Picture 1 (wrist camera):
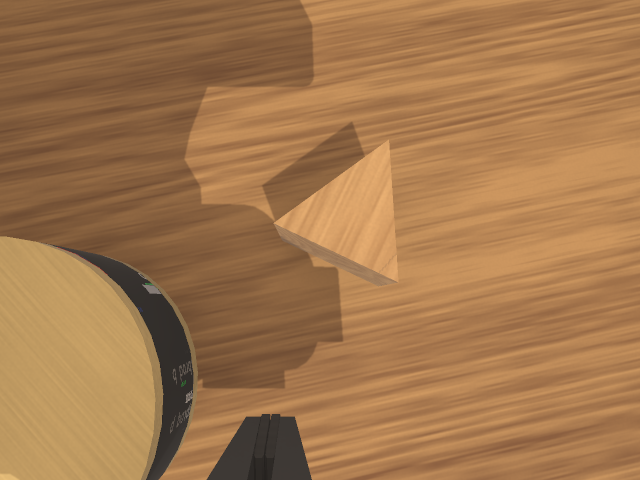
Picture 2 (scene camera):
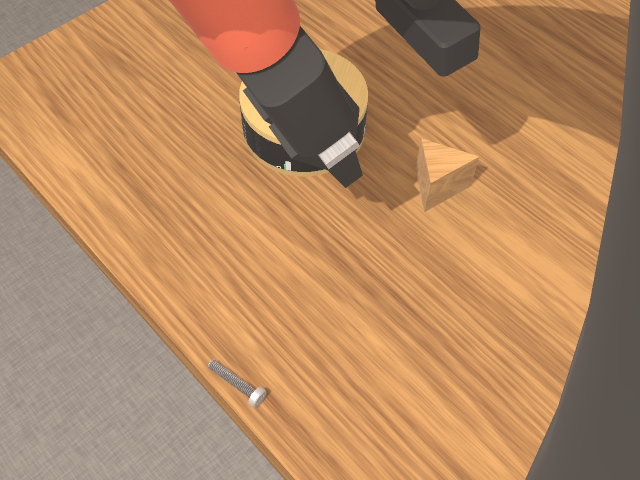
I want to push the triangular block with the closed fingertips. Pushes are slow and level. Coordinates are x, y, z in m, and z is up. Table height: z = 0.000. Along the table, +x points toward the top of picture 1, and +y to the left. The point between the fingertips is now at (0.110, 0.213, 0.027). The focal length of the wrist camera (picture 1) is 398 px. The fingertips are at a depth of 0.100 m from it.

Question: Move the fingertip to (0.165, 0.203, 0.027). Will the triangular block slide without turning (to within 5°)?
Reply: No
